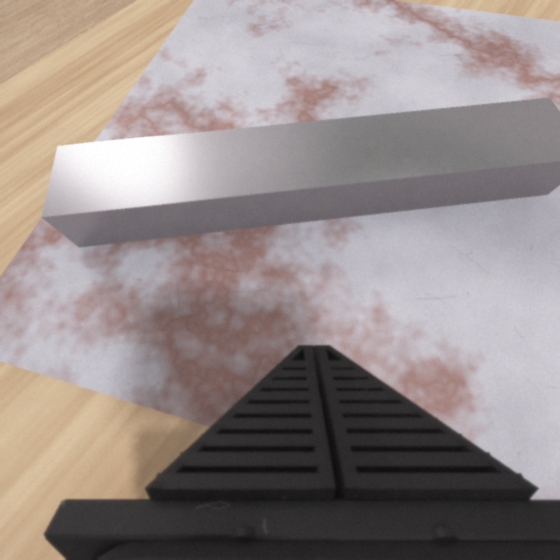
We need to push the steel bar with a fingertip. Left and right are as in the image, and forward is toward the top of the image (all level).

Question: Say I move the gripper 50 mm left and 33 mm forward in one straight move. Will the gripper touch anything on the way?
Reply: No.

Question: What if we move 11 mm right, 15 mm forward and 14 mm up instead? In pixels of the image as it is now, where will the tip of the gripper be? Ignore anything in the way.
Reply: [348, 301]
